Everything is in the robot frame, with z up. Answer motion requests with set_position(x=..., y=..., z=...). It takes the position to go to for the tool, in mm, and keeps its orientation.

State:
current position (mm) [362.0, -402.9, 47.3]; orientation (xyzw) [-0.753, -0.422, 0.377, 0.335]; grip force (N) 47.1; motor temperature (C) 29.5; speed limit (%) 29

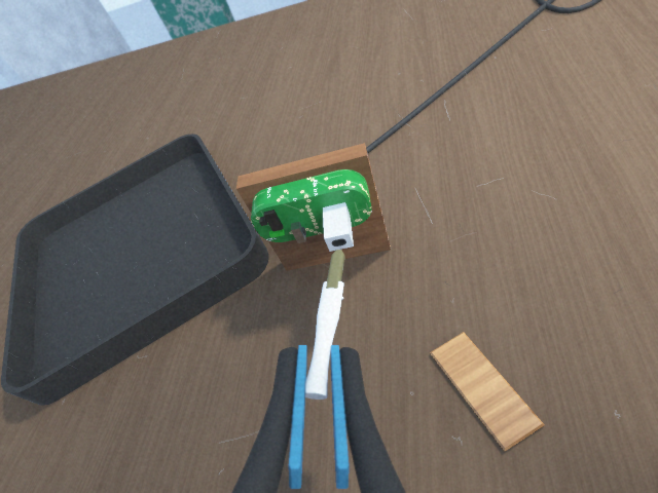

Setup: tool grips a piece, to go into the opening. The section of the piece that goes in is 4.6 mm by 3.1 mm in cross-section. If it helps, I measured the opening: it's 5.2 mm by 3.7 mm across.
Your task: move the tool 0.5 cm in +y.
set_position(x=362.0, y=-397.9, z=47.3)
